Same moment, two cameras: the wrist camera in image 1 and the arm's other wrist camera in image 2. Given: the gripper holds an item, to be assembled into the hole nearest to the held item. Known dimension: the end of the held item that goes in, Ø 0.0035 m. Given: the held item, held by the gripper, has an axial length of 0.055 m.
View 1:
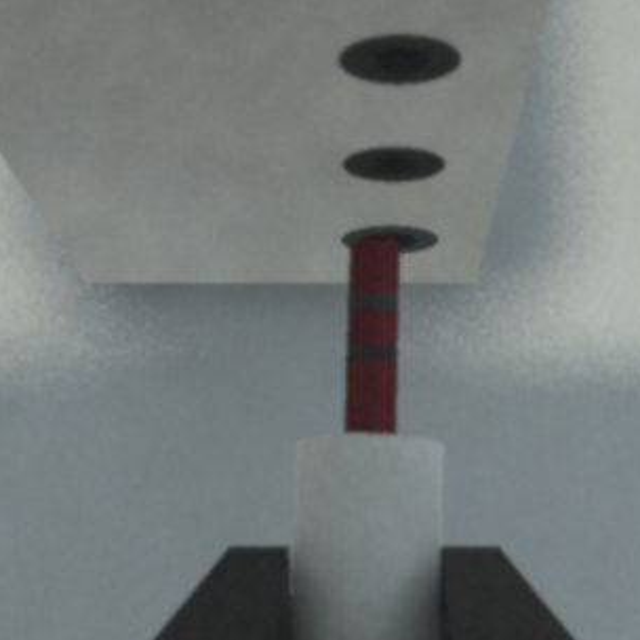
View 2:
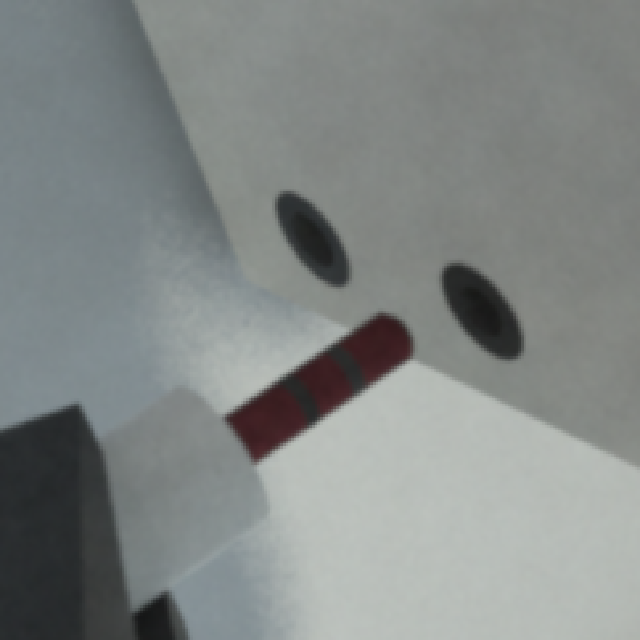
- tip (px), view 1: (375, 239)
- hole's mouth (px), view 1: (394, 164)
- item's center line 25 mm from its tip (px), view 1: (365, 617)
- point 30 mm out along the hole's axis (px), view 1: (397, 616)
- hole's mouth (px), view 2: (481, 311)
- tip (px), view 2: (400, 332)
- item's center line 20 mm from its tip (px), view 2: (137, 509)
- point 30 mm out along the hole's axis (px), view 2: (97, 594)
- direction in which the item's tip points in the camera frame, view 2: [0.82, -0.53, 0.23]
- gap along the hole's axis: 5 mm
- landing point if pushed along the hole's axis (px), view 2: (461, 288)
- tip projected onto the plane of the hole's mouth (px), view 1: (374, 171)
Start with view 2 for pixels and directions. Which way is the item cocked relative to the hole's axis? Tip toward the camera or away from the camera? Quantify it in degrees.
0°
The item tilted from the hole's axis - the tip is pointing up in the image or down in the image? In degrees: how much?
down, 2°
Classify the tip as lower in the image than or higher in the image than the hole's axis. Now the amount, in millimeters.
higher, 2 mm
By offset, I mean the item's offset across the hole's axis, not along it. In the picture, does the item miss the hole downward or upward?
It misses upward in the picture.
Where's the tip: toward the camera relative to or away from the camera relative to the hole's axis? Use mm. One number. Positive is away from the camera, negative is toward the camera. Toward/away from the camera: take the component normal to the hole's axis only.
0
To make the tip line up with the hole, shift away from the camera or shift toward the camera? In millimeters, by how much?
0 mm
